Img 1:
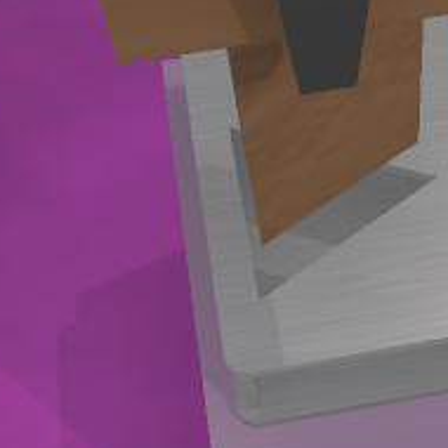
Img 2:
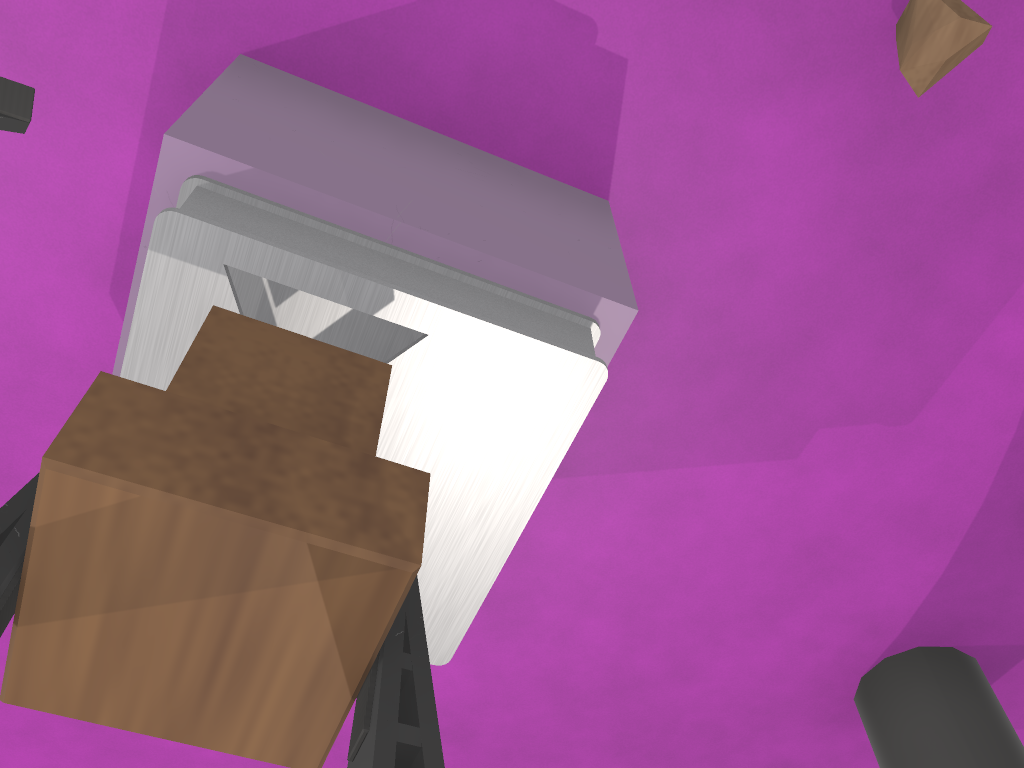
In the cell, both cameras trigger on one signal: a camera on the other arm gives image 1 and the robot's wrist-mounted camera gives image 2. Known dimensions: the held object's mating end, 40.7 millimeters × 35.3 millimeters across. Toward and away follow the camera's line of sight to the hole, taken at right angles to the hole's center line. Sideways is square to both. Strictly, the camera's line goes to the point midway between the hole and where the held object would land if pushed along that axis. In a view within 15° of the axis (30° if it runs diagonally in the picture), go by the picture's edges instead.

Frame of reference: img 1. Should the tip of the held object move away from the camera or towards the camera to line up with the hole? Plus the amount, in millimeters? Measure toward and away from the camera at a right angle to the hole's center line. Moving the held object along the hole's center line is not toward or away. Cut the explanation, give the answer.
3 mm away
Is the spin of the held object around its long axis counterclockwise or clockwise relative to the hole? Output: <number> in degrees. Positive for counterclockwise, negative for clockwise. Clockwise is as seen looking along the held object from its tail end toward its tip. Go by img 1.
0
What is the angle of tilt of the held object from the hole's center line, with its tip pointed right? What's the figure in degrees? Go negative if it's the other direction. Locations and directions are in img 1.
0
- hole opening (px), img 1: (308, 197)
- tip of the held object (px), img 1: (305, 162)
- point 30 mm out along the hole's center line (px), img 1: (298, 92)
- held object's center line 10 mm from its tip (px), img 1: (302, 126)
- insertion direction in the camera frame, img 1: [0.02, 0.55, 0.84]
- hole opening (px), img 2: (311, 349)
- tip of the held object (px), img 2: (291, 375)
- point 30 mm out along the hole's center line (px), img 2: (288, 421)
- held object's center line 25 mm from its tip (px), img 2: (268, 440)
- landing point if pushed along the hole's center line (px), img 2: (301, 345)
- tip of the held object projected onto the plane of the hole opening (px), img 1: (309, 206)
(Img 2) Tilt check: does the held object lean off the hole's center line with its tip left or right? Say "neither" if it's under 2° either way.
neither
